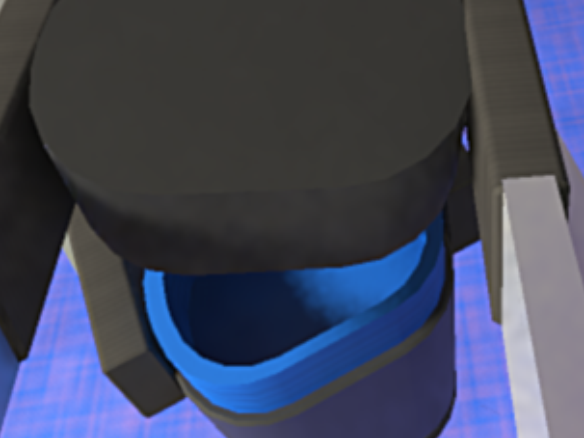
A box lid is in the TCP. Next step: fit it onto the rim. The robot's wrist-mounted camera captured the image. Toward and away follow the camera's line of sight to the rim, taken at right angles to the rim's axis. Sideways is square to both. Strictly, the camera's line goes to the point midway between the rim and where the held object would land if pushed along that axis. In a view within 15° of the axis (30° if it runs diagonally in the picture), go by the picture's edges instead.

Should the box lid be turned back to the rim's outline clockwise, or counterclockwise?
counterclockwise

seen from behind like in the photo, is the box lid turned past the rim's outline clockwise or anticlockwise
clockwise

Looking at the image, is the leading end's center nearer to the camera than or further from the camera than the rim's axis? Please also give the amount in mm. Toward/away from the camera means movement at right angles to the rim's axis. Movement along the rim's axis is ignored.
further, 4.9 mm

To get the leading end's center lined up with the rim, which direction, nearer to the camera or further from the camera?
nearer

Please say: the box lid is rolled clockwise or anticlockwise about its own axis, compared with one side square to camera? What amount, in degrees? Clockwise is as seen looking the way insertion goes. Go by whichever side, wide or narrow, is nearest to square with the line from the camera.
clockwise, 9°

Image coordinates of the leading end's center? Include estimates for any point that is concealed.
(271, 142)

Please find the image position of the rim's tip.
(295, 246)

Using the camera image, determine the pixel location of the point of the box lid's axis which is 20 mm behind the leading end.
(259, 65)

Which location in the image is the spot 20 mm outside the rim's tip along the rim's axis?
(275, 193)

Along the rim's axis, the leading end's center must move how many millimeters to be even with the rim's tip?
24.8 mm

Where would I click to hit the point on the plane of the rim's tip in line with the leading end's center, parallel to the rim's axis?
(295, 214)

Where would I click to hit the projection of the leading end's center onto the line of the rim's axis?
(270, 178)
